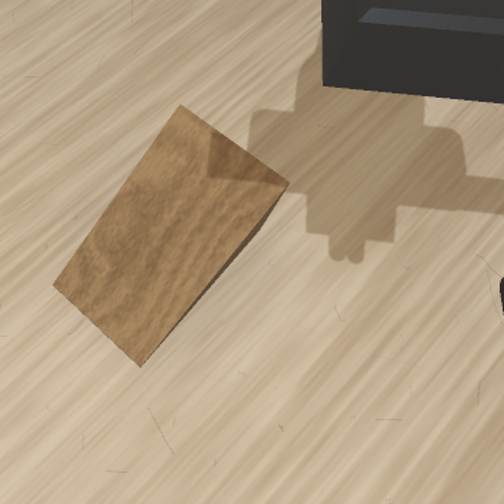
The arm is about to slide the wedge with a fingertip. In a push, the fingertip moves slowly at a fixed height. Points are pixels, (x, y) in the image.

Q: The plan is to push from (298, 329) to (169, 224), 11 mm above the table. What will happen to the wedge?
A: It slides along with almost no turn.
